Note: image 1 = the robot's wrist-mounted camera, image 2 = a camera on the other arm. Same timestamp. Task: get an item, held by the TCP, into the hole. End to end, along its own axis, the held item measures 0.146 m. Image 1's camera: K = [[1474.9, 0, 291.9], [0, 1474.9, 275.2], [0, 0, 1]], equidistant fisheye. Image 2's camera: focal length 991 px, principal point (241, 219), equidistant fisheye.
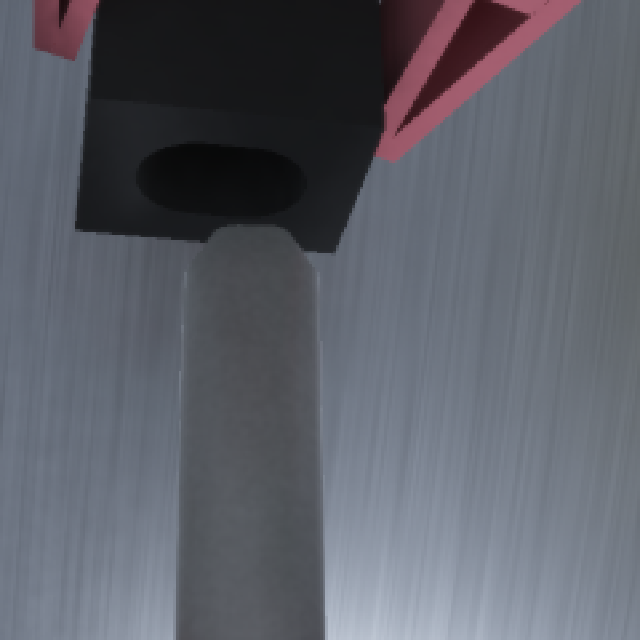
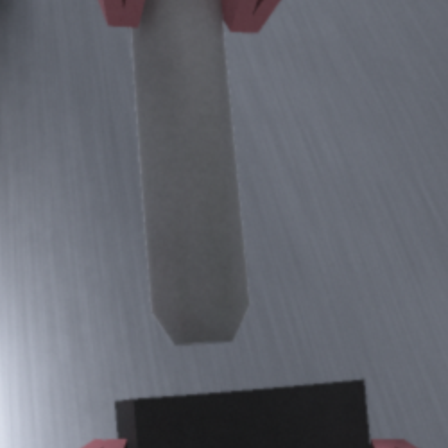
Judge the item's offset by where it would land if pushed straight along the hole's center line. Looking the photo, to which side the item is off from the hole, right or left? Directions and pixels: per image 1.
Right
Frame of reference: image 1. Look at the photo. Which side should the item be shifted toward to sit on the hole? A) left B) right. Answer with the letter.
A
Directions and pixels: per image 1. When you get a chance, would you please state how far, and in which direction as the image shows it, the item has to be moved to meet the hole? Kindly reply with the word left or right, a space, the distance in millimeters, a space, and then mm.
left 2.8 mm
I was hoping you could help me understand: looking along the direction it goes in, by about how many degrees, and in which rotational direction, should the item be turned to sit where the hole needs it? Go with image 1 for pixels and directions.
8° clockwise
